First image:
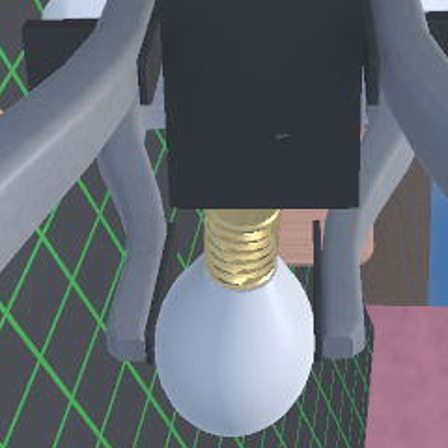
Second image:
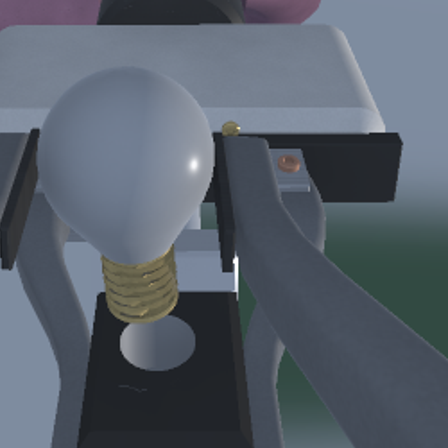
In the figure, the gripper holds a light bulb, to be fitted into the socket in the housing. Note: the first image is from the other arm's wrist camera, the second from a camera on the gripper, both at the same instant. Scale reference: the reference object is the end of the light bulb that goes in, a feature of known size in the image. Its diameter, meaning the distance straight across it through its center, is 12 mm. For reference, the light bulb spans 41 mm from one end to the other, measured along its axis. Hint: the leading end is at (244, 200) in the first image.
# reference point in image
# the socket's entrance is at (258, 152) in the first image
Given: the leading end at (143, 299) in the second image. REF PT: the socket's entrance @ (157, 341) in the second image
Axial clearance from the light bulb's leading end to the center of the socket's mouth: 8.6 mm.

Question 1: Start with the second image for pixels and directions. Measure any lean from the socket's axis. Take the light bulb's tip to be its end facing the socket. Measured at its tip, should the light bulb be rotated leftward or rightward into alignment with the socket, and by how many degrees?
Leftward, 4.2°
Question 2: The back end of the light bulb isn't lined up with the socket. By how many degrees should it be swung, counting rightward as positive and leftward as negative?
+4.2°
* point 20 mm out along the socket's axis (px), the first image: (260, 258)
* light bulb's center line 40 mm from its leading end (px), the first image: (231, 394)
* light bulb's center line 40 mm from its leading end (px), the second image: (117, 80)
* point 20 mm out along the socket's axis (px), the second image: (156, 242)
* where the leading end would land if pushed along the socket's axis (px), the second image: (143, 340)
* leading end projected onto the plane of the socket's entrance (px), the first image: (243, 153)
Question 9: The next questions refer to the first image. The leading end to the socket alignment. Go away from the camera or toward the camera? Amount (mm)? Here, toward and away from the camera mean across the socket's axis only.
0.0 mm
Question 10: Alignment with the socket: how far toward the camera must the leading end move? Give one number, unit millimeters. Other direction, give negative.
0.0
